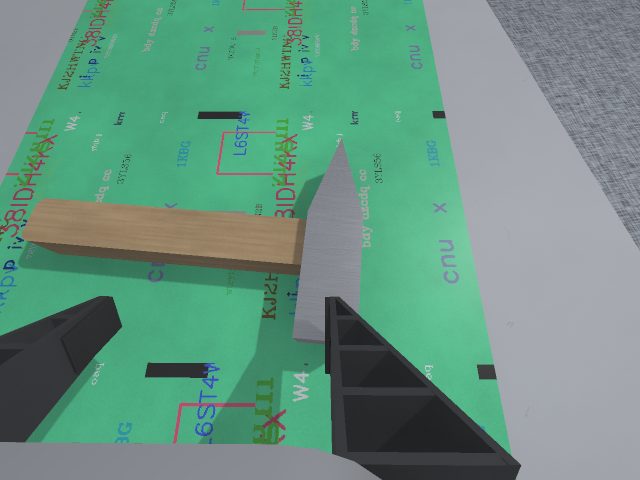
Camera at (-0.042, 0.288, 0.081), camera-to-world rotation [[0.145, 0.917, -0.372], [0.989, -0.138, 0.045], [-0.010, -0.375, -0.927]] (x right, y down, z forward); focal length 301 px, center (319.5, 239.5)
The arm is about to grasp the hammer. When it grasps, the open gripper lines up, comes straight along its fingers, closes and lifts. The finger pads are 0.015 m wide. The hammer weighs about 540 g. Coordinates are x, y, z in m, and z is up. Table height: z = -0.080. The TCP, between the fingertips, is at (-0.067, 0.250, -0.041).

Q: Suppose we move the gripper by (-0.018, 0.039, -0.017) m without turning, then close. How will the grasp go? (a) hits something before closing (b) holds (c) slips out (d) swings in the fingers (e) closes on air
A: b

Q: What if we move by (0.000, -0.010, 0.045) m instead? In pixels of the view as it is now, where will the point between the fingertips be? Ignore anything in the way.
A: (129, 290)
